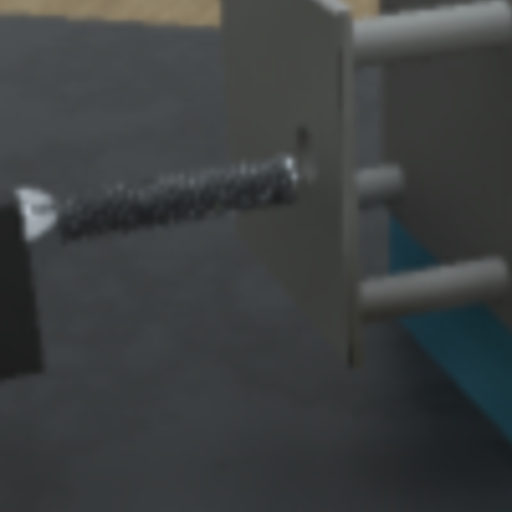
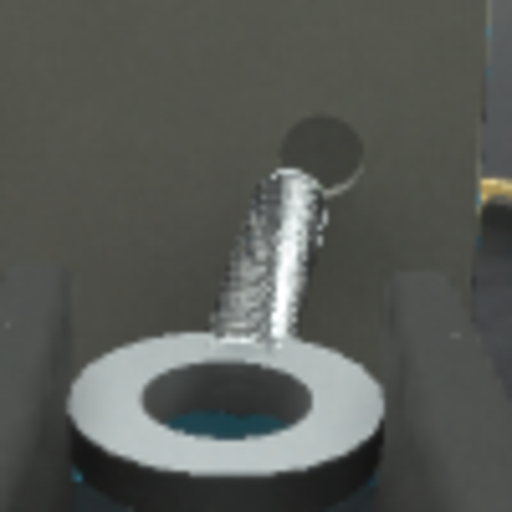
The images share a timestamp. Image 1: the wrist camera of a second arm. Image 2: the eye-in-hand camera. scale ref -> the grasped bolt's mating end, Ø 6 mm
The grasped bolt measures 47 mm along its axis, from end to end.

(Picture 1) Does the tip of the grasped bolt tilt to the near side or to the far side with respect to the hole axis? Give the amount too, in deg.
near side, 8°
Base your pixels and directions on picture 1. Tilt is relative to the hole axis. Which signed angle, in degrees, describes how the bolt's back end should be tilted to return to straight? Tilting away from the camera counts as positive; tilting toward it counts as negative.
-8°
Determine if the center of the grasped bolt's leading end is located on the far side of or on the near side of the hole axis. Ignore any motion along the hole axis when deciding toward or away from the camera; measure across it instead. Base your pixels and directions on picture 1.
far side
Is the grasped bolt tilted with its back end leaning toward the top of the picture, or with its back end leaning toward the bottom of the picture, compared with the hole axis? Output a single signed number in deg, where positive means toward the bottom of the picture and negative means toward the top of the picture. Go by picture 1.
1
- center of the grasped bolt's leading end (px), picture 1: x=292, y=178
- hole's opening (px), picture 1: x=306, y=154
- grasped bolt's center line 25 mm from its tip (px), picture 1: x=82, y=217
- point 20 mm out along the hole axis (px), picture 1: x=138, y=180
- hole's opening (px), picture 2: x=321, y=156
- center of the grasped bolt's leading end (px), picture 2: x=289, y=203
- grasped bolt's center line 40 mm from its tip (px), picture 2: x=221, y=442
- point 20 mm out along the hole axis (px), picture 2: x=330, y=239
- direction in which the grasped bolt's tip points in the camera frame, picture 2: [0.11, -0.41, 0.90]
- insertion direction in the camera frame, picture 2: [-0.01, -0.35, 0.94]
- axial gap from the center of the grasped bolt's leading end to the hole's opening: 0.11 cm
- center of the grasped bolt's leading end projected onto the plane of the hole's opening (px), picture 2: x=289, y=199
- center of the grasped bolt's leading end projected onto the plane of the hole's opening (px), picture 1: x=300, y=177
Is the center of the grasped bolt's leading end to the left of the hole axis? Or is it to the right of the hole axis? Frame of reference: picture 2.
left
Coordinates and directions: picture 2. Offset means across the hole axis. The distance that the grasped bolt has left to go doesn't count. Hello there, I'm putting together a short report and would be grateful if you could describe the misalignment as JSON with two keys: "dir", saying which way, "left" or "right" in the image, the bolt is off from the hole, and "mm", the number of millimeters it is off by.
{"dir": "left", "mm": 2.7}
